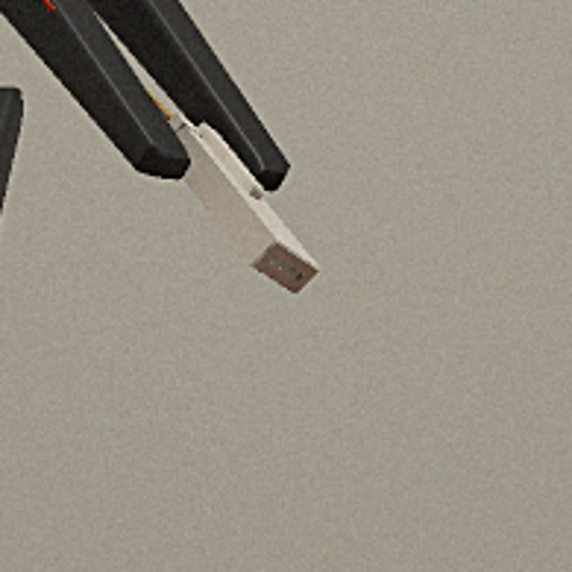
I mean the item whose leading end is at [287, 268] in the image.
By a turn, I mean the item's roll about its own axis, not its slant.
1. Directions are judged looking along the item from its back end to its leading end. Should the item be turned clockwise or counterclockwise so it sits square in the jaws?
Clockwise
